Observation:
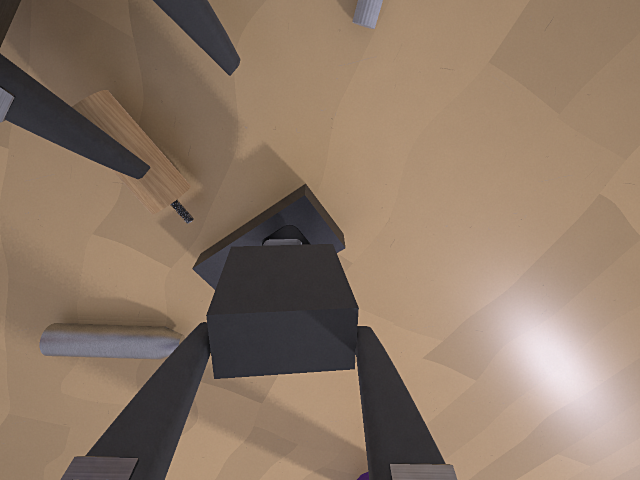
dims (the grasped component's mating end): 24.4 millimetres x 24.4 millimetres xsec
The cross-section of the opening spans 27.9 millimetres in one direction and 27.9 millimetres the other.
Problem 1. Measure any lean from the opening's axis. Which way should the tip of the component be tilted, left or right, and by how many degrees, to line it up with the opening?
Right, 4 degrees
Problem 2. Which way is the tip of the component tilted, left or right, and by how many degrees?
Left, 4 degrees
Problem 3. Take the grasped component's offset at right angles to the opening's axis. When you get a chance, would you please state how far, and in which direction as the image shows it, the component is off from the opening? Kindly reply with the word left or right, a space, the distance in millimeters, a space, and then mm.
left 2.0 mm
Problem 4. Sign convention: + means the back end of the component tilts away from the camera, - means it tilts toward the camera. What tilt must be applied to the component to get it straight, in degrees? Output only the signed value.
+10
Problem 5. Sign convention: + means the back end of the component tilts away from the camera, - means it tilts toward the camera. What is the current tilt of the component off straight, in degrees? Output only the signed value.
-10
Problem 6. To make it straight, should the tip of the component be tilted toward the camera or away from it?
The tip should be tilted 10° toward the camera.
